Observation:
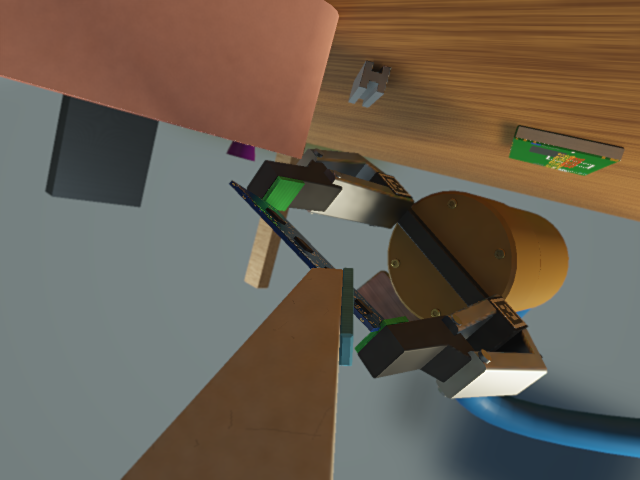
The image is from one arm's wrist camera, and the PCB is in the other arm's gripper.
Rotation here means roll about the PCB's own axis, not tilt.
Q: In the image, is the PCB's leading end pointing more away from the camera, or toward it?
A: toward
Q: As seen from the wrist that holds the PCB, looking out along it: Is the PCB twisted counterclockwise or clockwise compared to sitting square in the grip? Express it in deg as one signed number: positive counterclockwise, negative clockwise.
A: -7.3
